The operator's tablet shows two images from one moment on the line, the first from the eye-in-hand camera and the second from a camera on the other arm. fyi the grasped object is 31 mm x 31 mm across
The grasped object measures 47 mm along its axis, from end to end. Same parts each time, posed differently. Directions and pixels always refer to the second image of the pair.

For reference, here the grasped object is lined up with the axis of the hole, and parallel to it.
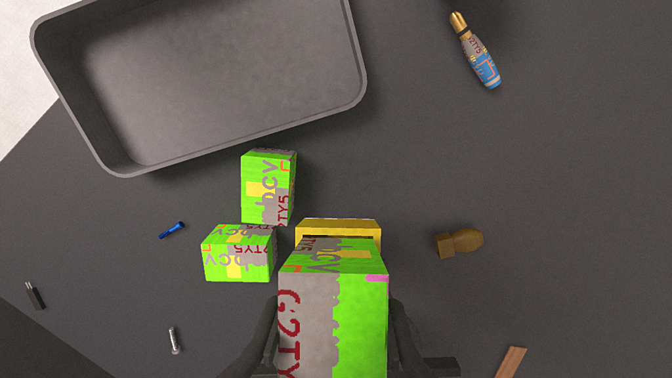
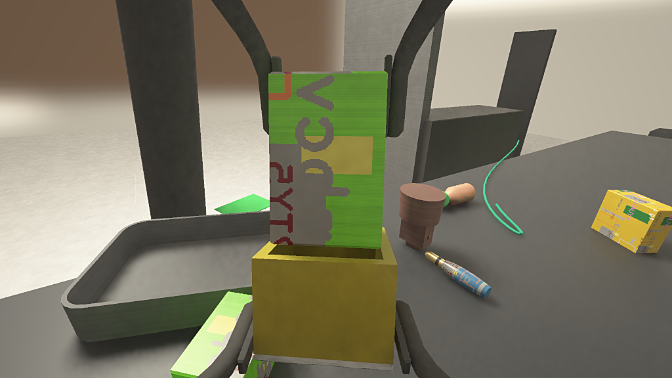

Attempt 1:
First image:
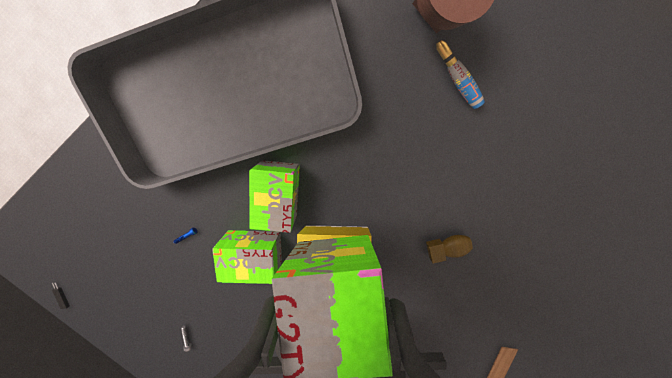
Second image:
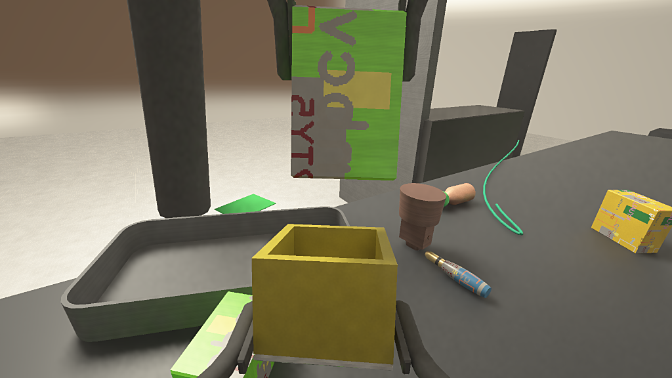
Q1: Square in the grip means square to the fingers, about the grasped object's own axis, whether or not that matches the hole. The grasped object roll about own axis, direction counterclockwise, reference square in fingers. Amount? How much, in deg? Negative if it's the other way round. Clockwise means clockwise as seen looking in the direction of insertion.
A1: 7
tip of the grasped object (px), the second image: (340, 175)
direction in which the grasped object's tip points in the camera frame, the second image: [-0.03, 0.99, 0.13]
